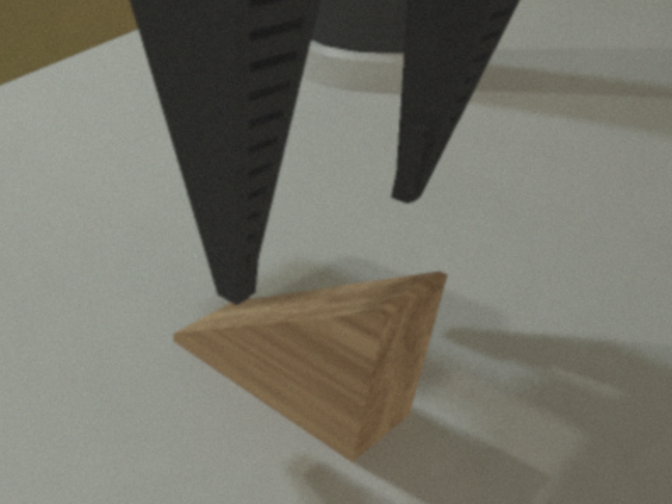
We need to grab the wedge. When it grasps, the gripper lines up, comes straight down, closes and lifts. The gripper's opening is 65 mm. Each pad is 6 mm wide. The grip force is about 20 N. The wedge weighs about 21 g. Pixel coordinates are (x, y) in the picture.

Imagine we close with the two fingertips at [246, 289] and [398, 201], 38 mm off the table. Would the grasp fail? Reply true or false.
true
